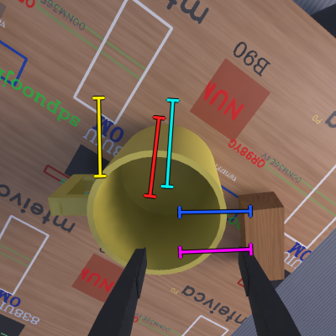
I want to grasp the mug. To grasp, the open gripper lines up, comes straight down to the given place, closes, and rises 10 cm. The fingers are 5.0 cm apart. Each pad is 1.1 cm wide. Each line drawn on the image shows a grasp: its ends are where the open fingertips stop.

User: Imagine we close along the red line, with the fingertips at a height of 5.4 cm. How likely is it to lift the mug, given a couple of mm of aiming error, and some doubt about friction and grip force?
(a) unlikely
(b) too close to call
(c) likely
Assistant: c
